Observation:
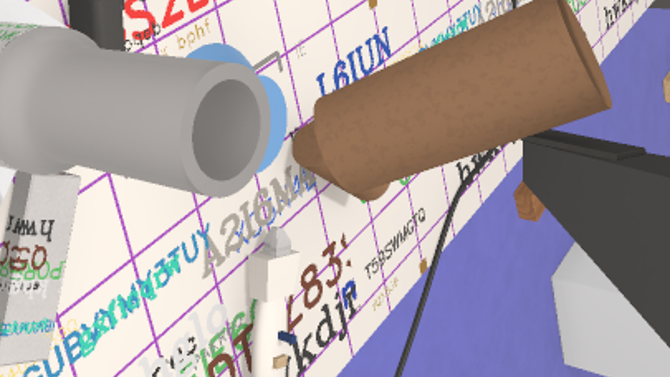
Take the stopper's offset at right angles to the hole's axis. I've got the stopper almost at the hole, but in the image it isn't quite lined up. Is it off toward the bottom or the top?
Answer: top

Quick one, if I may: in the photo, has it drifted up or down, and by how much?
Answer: Up, 0.7 mm

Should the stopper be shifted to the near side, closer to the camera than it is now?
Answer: Yes

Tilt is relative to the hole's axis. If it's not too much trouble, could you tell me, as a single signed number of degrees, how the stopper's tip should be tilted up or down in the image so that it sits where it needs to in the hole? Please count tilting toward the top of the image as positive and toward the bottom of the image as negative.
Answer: +28°

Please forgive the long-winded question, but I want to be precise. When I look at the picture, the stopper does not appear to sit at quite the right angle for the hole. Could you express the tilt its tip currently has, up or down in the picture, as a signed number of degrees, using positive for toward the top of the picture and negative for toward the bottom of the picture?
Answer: -28°

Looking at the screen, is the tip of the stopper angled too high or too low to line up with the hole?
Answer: Too low

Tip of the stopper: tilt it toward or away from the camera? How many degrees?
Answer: Away, 9°

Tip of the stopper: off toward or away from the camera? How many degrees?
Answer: Toward, 9°

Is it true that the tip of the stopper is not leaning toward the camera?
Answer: No
